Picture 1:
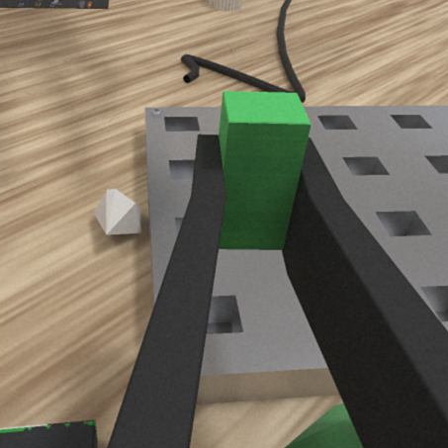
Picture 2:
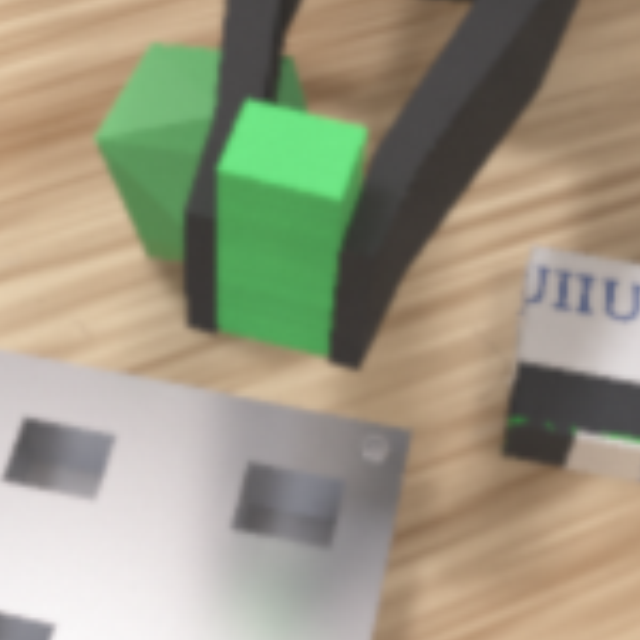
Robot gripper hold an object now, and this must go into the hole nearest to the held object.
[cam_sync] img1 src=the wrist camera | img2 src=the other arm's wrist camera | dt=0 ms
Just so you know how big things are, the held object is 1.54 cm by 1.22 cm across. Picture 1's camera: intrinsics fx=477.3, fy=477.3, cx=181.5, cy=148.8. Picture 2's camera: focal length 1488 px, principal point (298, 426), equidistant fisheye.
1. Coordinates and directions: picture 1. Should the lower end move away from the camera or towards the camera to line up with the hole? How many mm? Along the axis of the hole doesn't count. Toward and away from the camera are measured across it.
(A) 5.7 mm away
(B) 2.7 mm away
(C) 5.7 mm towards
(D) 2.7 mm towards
A
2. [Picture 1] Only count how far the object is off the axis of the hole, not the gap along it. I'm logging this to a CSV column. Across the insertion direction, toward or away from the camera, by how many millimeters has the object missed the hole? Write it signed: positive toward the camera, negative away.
5.7
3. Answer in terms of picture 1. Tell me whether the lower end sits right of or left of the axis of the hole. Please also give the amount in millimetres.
5.1 mm right
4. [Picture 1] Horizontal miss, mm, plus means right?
5.1 mm
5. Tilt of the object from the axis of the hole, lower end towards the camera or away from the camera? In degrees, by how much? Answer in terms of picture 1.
1° towards
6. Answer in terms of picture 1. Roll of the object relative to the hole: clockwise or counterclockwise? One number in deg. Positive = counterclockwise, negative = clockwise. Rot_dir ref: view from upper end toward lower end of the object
-4
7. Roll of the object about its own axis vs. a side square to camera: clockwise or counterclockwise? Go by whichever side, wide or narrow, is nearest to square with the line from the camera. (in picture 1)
counterclockwise
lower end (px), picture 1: (245, 231)
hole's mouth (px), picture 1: (212, 314)
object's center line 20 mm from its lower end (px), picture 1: (256, 162)
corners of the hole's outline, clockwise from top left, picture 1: (183, 297), (235, 295), (243, 332), (187, 335)
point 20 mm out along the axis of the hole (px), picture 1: (218, 269)
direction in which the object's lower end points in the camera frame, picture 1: [-0.04, 0.82, 0.57]
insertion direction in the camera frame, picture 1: [-0.04, 0.81, 0.58]
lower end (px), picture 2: (284, 310)
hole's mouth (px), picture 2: (288, 504)
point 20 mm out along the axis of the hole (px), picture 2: (293, 438)
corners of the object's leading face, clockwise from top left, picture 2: (244, 264), (349, 290), (326, 359), (218, 331)
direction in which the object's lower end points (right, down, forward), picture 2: [-0.04, 0.52, 0.85]
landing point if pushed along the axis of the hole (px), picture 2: (277, 464)
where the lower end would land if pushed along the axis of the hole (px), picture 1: (227, 334)
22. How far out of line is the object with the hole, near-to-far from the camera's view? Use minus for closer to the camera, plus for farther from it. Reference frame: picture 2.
+7.3 mm
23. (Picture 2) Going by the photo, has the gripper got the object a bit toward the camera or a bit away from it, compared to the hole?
A bit away from the camera, 7.3 mm.
